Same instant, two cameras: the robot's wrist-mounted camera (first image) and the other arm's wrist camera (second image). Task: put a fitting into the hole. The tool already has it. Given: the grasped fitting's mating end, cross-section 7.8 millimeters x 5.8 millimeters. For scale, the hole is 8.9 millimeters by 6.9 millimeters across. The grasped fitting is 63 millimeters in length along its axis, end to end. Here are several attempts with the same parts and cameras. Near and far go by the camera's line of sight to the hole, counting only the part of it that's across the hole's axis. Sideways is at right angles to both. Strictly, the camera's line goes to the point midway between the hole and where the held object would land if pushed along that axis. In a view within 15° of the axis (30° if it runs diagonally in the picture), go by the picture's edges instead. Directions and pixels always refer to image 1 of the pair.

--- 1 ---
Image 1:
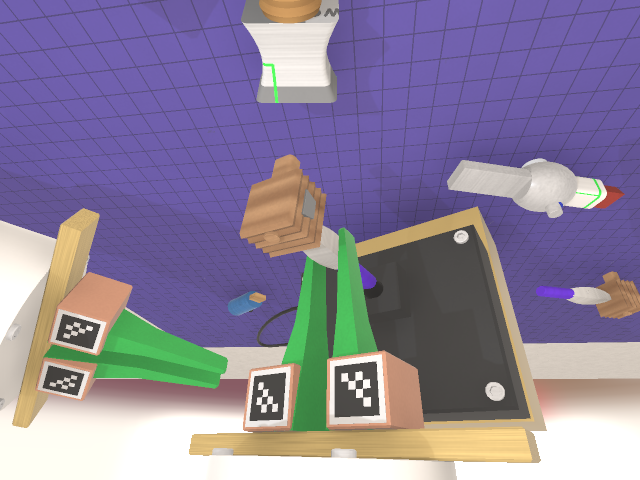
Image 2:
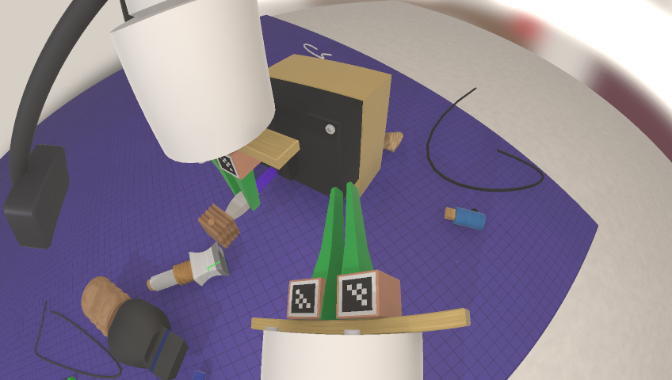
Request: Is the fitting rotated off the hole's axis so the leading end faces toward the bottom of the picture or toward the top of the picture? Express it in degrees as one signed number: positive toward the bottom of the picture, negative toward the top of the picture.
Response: 0
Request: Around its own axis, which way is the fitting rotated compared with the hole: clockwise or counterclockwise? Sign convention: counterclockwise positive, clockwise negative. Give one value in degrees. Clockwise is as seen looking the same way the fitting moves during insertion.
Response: -6
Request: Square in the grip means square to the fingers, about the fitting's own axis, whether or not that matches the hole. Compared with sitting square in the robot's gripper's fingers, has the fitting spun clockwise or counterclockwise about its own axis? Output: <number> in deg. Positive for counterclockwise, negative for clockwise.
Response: -6
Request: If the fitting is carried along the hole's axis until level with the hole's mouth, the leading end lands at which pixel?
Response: [372, 286]
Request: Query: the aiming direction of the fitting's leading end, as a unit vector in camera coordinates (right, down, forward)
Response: [0.55, 0.45, 0.70]
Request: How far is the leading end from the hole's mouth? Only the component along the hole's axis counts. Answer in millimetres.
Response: 3.9 mm

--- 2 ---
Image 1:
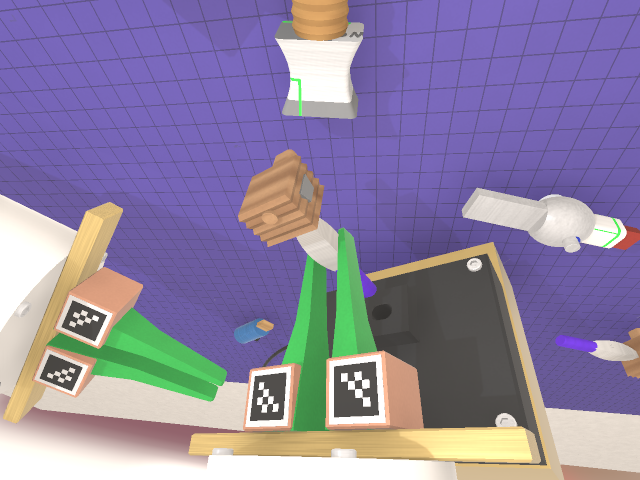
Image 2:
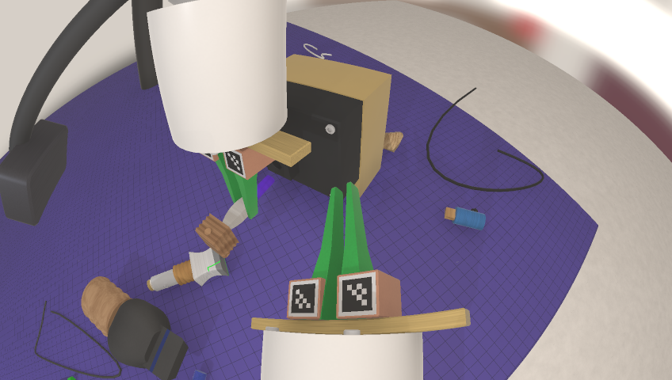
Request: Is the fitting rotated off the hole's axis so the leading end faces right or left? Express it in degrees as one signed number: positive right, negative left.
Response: +1
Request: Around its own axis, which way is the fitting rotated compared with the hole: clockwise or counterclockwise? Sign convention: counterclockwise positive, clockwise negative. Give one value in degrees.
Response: 0
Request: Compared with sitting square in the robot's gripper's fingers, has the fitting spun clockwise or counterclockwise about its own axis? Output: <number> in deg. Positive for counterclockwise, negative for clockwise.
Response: 0
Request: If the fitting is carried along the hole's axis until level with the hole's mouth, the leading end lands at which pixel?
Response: [378, 302]
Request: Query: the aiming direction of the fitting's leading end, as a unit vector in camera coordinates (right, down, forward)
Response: [0.55, 0.58, 0.59]
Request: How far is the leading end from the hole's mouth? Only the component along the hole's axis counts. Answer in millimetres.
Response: 9.4 mm
